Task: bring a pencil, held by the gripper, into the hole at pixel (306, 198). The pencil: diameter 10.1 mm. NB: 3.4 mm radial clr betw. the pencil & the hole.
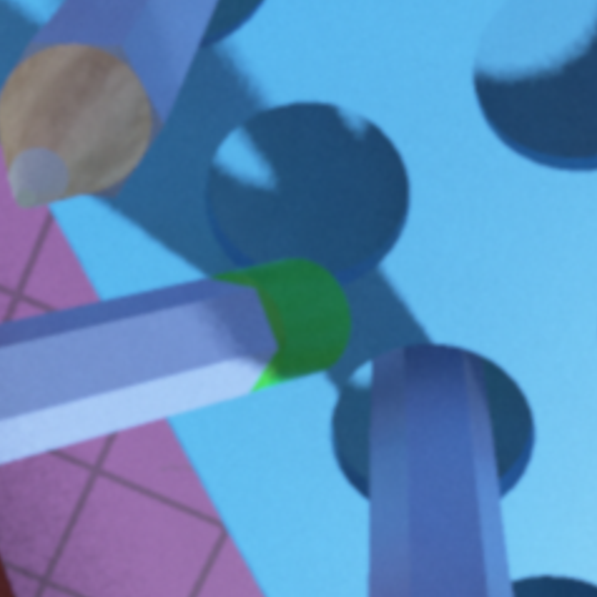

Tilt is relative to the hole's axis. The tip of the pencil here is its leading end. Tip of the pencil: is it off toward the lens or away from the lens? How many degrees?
Away from the lens, 4°
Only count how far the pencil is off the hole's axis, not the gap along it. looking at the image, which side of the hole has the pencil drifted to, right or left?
right
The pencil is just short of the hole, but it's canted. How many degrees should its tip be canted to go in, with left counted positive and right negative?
+35°
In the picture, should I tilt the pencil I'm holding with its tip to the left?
Yes
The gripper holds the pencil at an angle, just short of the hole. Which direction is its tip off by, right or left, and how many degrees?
Right, 35 degrees
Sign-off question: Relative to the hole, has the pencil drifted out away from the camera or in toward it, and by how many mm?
Out away from the camera, 9 mm
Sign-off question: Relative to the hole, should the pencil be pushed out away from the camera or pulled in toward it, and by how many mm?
In toward the camera, 9 mm
